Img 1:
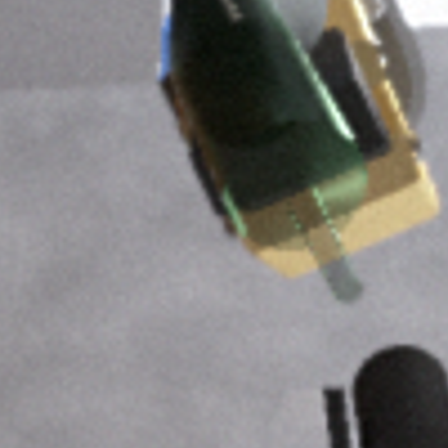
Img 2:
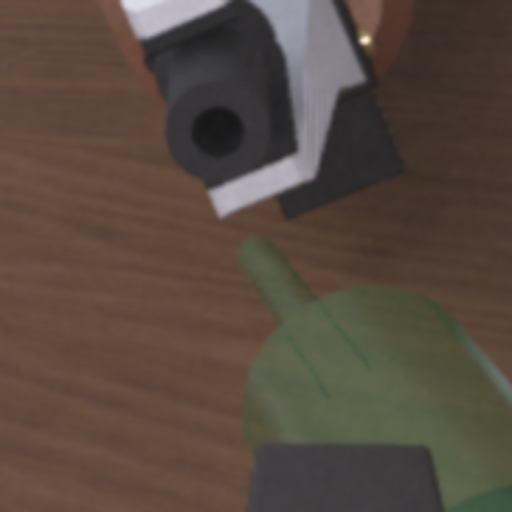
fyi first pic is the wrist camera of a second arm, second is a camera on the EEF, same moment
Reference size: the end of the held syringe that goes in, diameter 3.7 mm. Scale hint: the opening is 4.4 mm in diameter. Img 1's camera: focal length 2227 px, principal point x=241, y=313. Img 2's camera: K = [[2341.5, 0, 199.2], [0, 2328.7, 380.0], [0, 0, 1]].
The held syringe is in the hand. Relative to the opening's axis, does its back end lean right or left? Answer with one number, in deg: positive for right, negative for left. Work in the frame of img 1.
-9

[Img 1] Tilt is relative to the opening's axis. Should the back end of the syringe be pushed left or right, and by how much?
Right, 9°

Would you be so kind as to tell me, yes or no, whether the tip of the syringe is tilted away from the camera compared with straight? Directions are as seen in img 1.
Yes

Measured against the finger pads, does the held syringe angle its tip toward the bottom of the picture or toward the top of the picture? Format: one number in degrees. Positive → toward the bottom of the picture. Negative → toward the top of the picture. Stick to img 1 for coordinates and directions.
15

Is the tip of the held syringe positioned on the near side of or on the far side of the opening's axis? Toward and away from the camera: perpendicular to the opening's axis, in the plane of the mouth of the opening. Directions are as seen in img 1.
near side

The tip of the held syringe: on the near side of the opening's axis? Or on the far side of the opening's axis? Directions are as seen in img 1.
near side
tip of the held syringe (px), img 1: x=348, y=290
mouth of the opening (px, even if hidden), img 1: x=401, y=391
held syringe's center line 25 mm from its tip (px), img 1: x=294, y=184
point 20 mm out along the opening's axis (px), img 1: x=387, y=322
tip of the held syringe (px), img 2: x=256, y=254
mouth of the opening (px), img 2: x=217, y=132
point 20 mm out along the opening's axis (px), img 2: x=218, y=197
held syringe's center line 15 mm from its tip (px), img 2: x=316, y=337
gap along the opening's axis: 25.8 mm
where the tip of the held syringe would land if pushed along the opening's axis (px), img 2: x=251, y=163
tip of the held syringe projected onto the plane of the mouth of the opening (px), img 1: x=361, y=375

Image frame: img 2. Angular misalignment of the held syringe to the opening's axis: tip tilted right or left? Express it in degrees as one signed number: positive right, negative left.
-15

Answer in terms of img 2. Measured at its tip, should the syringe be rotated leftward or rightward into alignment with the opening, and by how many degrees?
Rightward, 15°

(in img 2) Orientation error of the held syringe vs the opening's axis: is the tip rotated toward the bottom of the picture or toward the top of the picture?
up

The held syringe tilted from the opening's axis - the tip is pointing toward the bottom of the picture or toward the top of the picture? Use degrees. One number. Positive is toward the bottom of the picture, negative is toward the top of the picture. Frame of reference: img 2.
-6
